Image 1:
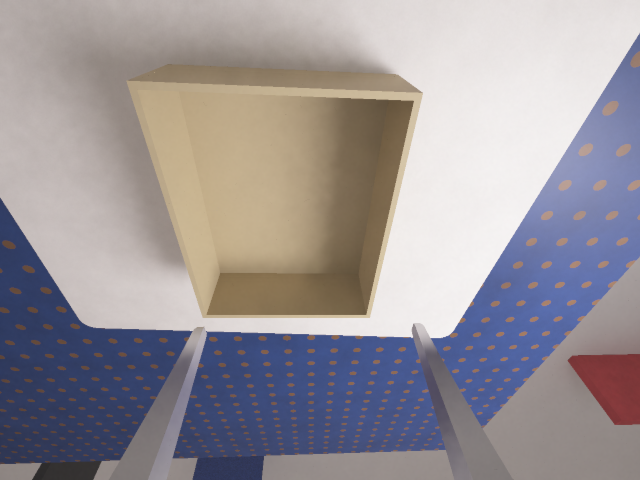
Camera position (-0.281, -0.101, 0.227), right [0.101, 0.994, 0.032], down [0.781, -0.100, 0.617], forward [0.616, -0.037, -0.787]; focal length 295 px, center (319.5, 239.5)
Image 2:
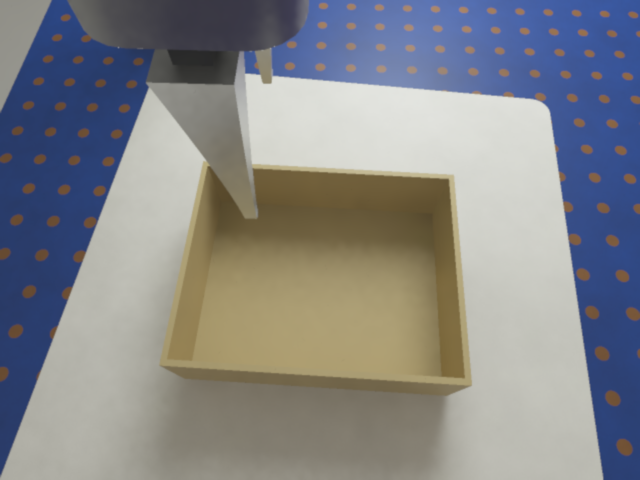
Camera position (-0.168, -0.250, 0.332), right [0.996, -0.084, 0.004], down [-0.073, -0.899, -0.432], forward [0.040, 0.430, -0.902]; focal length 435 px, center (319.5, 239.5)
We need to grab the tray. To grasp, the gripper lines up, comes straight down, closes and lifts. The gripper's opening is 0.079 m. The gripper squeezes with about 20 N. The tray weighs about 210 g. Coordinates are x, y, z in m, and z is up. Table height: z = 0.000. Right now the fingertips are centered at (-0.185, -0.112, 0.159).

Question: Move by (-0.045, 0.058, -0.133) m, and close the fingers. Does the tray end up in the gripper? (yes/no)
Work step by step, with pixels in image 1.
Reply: Open fingertips: (328, 98) and (451, 99)
Their height above the table: 0.025 m
Way in: clear.
The fingers overlap it by 0.031 m from their tips.
Width at the pads: 0.003 m
Once gripped, the pads press on it head-on.
Weight: about 210 g
Center of mass: (287, 206), 0.114 m horizontally from the middle of where it's gripped
The pads can hold that.
Answer: yes

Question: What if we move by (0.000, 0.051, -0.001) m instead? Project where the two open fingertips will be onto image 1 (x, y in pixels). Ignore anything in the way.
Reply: (339, 315) and (545, 312)

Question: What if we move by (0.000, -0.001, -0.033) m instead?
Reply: (223, 269) and (391, 267)

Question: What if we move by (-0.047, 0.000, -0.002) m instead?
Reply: (150, 225) and (425, 224)
